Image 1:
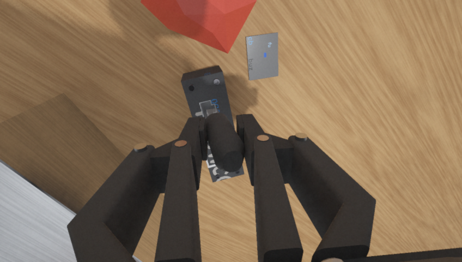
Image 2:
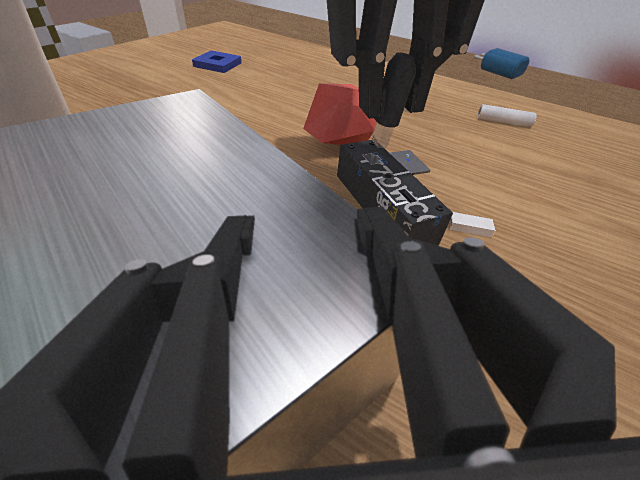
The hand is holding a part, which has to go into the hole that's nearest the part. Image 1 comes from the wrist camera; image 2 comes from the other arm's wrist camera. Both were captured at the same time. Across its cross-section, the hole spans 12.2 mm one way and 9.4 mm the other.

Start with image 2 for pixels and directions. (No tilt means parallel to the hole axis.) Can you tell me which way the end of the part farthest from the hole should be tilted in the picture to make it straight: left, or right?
Left

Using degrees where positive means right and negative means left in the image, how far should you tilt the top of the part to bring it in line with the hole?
-5.1°

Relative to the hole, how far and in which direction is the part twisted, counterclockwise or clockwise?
It's twisted 9.2° clockwise.

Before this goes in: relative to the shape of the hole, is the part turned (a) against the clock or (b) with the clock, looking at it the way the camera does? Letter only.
b

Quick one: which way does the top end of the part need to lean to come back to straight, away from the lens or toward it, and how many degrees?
Toward the lens, 2.6°

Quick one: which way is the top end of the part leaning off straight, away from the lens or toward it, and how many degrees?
Away from the lens, 2.6°

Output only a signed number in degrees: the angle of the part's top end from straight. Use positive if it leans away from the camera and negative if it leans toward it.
2.6

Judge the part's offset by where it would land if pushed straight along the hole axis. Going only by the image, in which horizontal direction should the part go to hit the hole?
Leftward
